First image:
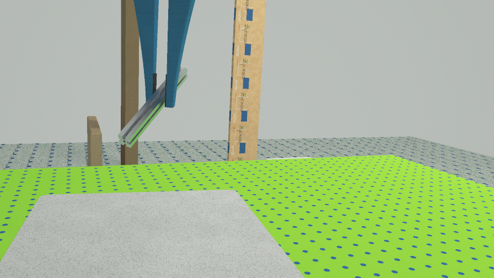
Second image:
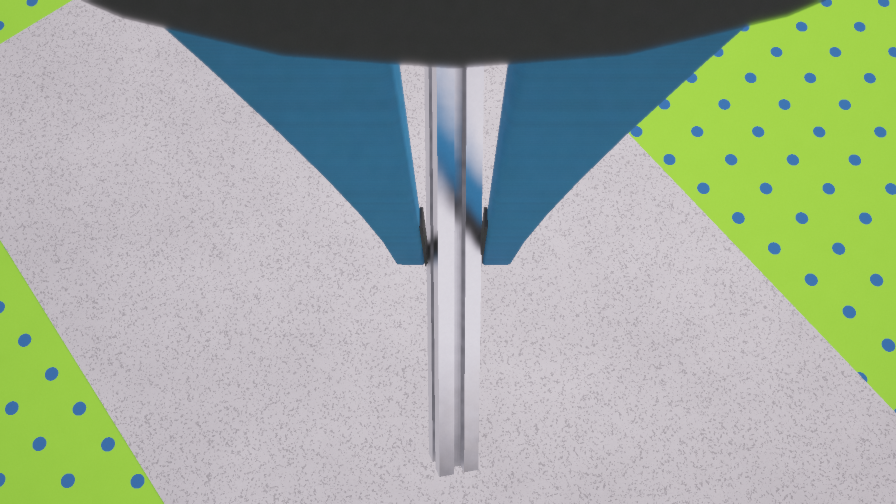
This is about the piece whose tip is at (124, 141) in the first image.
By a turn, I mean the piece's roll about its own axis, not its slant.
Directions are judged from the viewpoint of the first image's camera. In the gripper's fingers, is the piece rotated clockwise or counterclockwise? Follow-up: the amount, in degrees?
Clockwise, 17°
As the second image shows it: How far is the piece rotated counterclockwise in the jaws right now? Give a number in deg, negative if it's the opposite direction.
17
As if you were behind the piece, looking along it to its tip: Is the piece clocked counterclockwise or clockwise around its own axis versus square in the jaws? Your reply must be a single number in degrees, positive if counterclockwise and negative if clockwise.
17
